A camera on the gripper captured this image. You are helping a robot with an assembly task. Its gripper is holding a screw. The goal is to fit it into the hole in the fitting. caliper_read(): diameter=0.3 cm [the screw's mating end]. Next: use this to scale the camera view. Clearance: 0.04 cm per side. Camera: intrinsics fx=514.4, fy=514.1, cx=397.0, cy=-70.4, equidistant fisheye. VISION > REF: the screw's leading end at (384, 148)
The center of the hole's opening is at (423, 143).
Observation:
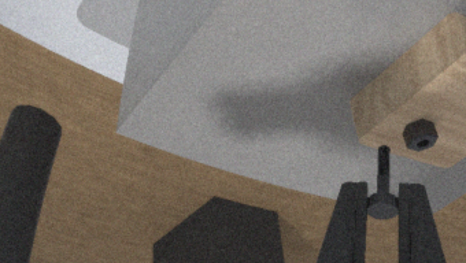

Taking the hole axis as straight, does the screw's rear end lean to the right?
No
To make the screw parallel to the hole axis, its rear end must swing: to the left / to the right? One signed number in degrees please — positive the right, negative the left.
12
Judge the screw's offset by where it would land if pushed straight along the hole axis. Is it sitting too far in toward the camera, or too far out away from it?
Too far in toward the camera
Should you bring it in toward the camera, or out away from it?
Out away from it
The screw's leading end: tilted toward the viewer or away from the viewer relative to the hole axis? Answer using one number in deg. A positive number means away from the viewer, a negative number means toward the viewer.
11
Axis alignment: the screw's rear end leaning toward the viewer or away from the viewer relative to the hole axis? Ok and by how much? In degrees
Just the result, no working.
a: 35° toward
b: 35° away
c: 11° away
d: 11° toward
d
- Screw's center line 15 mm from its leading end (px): (383, 198)
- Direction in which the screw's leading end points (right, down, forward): [0.00, -0.44, 0.90]
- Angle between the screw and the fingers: 0°
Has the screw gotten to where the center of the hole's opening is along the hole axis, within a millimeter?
No
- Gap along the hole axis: 10 mm
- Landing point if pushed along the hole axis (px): (375, 116)
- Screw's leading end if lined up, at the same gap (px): (433, 172)
